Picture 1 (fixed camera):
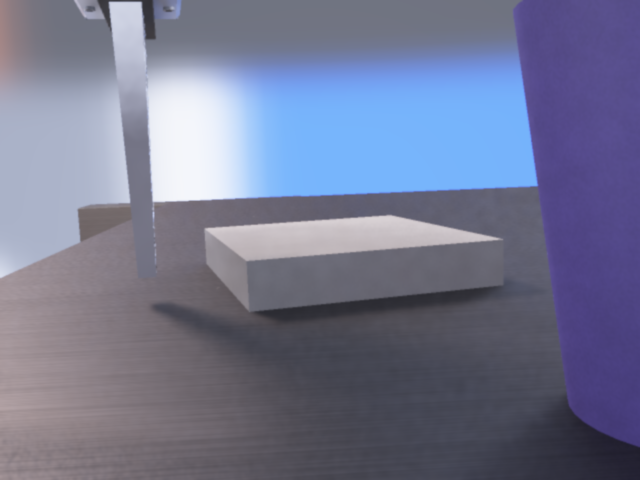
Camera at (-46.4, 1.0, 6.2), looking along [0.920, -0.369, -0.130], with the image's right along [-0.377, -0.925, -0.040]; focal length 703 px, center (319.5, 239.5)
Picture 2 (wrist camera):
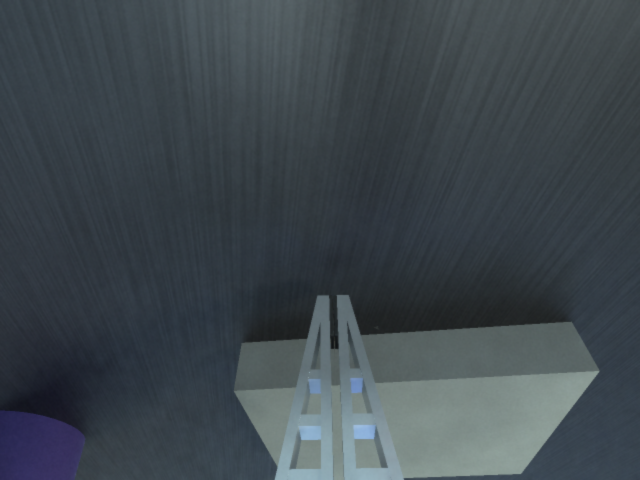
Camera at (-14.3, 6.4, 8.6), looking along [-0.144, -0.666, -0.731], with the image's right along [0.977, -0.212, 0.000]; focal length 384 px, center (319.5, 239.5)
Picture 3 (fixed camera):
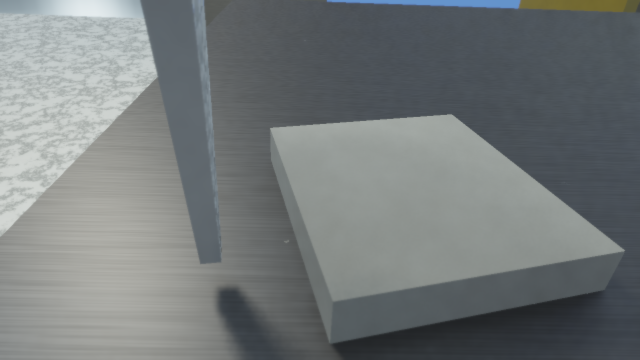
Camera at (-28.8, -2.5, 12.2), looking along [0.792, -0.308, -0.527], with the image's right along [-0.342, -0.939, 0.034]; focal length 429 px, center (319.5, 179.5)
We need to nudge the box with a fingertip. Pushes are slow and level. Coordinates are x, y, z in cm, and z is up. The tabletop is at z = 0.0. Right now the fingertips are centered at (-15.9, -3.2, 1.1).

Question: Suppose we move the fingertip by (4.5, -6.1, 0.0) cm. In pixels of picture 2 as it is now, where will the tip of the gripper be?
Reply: (471, 380)

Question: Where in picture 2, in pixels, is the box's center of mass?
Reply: (401, 417)

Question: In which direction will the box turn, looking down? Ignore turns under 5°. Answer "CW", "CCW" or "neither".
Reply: CW

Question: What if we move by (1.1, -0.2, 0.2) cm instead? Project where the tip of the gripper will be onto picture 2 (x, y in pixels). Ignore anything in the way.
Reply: (368, 306)

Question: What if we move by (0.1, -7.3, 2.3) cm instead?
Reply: (372, 460)

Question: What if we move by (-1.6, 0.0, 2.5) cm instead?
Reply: (276, 385)
